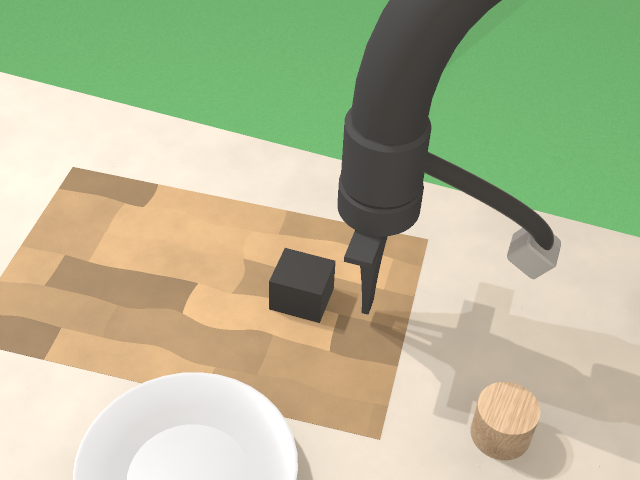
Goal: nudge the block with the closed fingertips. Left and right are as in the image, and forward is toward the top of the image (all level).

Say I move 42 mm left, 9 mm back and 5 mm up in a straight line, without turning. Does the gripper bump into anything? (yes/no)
yes
